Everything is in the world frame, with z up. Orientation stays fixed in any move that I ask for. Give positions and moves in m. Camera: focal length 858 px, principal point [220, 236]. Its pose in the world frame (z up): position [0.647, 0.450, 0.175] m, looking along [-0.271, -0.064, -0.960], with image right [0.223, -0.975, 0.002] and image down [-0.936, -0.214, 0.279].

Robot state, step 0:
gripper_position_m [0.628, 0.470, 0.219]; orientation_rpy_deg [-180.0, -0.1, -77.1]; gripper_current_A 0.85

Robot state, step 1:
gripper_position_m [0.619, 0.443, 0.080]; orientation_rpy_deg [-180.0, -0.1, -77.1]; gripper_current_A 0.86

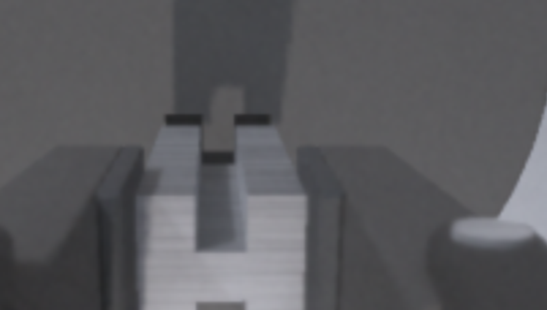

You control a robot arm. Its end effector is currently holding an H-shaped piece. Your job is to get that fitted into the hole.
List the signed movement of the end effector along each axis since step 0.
[-0.009, -0.027, -0.139]
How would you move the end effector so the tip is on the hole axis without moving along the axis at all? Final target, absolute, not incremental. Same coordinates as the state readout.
[0.619, 0.443, 0.080]
